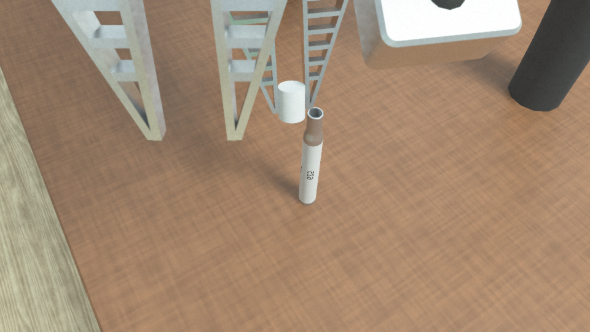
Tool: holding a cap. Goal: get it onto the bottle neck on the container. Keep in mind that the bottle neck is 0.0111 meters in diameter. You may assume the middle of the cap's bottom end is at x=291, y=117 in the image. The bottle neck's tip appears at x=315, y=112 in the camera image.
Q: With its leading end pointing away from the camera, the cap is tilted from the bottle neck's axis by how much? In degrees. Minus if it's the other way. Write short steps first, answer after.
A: If it were straight, the cap would be seen about 43° from end-on
It's seen about 61° from end-on
Its top leans 61 - 43 = 18° away from the camera, so its leading end points toward the camera
Answer: -18

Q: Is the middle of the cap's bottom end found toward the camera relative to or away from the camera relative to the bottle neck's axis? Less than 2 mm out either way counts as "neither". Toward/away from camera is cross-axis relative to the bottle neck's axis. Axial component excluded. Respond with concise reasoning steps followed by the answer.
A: Leading end at x=291, y=117, bottle neck at x=315, y=112
Gap along the axis ≈ 4.4 mm
Pushed straight on, it lands at x=291, y=121
Its miss has a component of 10.4 px toward the camera
Scale that way ≈ 1.09 px/mm
Offset = 10.4 / 1.09 = 9.5 mm
Answer: Toward

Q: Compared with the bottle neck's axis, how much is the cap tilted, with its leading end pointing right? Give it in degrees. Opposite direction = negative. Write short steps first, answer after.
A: Leading end at x=291, y=117
20 mm back along its center line: x=291, y=89
If it were straight, that would be at x=292, y=94
The difference has a component of 1.8 px left
At about 1.6 px/mm, that's 1.8 / 1.6 = 1.1 mm
Its top leans asin(1.1 / 20) = 3° that way, so its leading end points right
Answer: 3

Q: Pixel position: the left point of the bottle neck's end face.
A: x=307, y=112

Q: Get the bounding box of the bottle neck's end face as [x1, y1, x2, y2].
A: [307, 107, 323, 118]

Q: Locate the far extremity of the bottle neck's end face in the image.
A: x=315, y=107

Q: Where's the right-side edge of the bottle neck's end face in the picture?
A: x=323, y=113

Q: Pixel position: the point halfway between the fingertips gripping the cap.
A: x=292, y=109

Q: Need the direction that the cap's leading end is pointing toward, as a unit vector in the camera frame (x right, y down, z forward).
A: [0.00, 0.82, 0.57]
